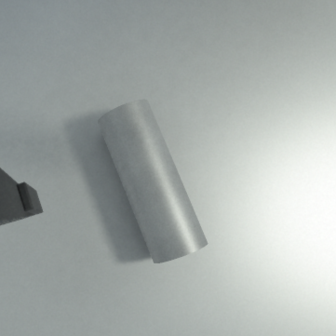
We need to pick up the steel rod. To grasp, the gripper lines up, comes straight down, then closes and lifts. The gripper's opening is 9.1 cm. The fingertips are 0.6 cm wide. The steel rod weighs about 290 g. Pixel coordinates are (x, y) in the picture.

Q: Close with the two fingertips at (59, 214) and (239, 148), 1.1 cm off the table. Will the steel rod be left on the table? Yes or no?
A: No
